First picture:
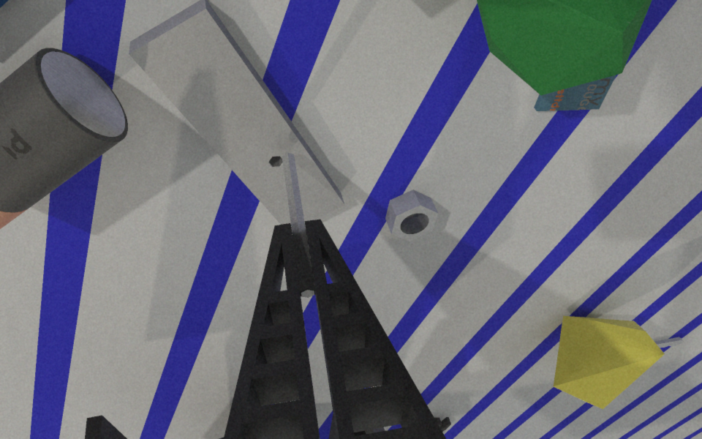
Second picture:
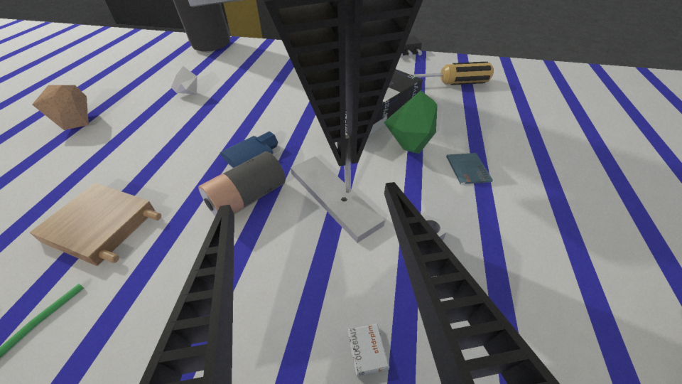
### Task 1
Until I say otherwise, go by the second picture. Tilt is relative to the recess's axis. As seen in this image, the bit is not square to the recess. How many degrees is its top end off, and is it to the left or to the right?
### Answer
1.7 degrees, to the left
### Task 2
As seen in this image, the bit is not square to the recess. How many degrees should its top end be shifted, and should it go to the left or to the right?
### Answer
1.7 degrees, to the right
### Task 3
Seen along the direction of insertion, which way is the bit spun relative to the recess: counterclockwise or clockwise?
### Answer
It's spun clockwise.
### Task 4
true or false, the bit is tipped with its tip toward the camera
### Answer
false
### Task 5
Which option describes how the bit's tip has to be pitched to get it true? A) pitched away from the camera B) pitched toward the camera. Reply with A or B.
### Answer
B
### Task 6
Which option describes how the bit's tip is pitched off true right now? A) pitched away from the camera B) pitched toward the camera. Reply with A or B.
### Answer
A
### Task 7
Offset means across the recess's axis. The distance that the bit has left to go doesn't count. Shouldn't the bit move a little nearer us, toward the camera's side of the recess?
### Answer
Yes
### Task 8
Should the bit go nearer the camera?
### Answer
Yes
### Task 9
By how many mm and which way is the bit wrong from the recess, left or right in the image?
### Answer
2.5 mm right
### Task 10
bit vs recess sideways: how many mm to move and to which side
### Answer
2.5 mm, left
